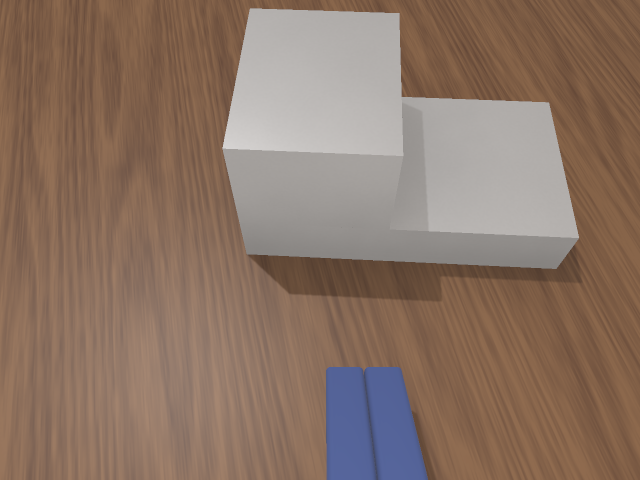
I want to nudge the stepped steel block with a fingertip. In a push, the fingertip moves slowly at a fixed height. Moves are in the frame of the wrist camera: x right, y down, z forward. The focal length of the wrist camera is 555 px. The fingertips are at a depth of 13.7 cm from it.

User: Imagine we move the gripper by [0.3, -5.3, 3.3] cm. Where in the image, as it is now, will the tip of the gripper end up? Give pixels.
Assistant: [364, 181]

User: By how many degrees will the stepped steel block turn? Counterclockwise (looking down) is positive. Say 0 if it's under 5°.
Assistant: 0
